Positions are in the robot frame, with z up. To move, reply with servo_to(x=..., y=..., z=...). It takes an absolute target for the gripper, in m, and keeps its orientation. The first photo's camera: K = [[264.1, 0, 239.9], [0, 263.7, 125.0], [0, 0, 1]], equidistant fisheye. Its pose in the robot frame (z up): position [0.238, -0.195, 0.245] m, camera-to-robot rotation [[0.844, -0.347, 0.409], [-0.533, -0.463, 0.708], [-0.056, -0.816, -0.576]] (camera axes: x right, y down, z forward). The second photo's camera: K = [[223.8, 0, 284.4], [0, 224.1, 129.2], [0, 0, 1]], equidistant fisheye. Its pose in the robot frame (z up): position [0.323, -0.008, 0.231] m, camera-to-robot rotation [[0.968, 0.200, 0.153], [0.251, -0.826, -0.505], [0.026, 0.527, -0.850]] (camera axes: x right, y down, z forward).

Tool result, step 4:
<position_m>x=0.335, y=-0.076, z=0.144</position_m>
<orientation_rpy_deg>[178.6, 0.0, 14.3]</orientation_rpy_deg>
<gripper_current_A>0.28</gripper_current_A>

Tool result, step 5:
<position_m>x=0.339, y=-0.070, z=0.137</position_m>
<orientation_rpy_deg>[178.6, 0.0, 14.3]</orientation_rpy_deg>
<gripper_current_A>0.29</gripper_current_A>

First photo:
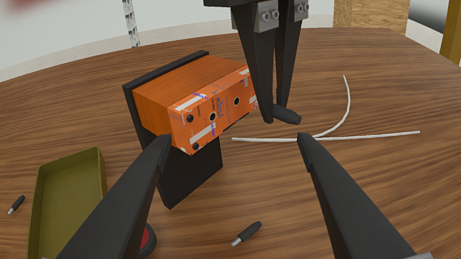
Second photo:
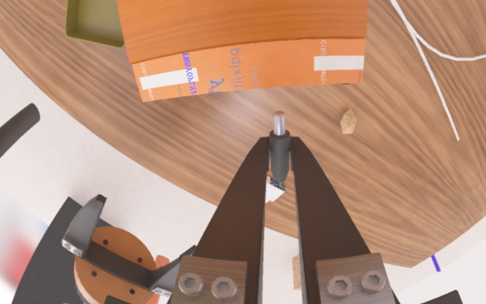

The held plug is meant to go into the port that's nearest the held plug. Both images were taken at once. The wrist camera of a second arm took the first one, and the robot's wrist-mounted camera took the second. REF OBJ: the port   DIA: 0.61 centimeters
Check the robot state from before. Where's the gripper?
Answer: x=0.339, y=-0.070, z=0.137
